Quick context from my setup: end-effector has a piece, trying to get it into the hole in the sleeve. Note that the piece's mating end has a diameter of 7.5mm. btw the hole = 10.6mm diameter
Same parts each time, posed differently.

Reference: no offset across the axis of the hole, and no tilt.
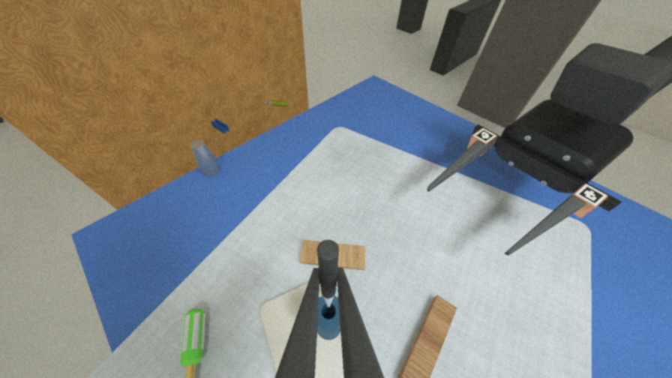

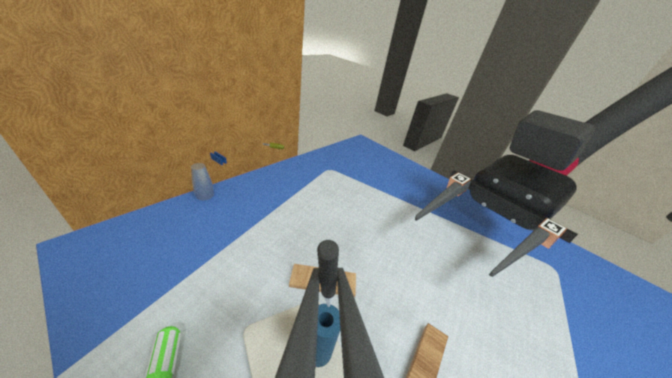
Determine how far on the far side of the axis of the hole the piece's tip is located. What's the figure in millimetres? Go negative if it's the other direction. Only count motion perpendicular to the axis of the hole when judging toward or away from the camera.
2.3
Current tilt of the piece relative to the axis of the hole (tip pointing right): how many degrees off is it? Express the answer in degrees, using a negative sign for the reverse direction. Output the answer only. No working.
3
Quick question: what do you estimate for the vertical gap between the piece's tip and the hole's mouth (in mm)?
14.3

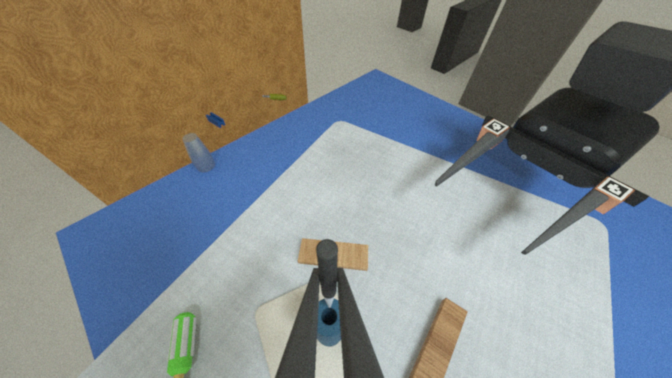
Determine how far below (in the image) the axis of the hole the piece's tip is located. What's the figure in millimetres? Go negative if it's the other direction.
-5.9
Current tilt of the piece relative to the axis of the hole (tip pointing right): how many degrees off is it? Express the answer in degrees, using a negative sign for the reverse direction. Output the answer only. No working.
1
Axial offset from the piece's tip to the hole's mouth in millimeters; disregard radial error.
Can't tell exactly from nearly end-on: probably 0 to 15 mm. A side view would settle it.

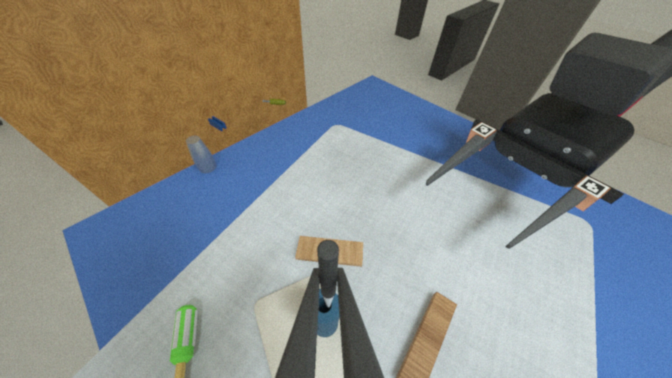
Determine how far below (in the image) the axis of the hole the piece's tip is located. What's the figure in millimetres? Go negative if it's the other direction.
2.1
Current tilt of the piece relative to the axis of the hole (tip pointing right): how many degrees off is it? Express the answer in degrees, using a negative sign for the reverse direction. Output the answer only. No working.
0
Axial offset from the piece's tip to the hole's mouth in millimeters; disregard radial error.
Can't tell exactly from nearly end-on: probably 3 to 22 mm. A side view would settle it.

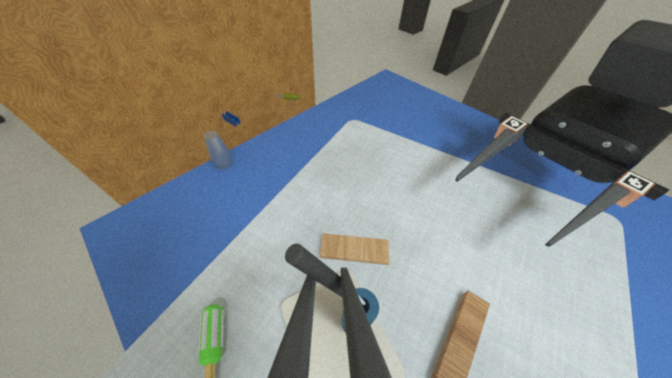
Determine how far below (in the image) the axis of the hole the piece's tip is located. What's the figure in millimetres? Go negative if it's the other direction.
0.0
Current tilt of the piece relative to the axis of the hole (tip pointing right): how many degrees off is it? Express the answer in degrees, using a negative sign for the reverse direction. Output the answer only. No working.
25
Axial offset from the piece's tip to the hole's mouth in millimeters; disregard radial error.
Can't tell exactly from nearly end-on: probably 1 to 20 mm. A side view would settle it.

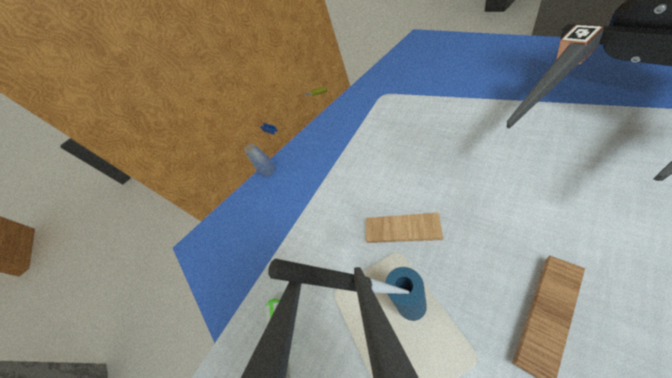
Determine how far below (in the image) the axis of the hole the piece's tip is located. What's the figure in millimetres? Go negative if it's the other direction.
4.4
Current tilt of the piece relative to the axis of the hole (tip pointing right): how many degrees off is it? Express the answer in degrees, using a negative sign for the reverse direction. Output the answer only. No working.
35
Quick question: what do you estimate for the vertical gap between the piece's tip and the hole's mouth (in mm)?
0.6

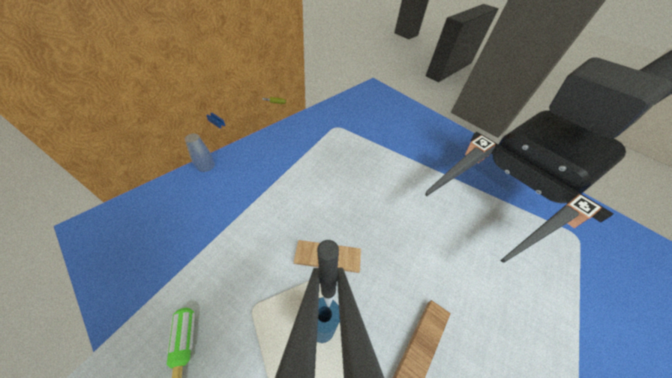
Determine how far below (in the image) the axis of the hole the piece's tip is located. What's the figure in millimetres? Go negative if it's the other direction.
-2.5
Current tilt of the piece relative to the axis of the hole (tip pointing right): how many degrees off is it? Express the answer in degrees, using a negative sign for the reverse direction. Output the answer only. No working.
3
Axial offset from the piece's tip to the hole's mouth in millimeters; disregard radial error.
Can't tell exactly from nearly end-on: probably 10 to 30 mm. A side view would settle it.

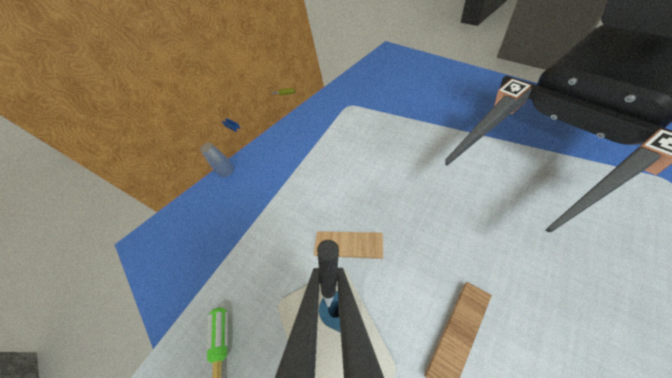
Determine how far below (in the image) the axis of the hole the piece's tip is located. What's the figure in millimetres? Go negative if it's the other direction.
-1.7
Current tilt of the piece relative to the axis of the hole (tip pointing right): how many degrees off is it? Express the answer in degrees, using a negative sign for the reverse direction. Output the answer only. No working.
-11
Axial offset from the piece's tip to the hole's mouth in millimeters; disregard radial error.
Can't tell exactly from nearly end-on: probably 0 to 19 mm. A side view would settle it.
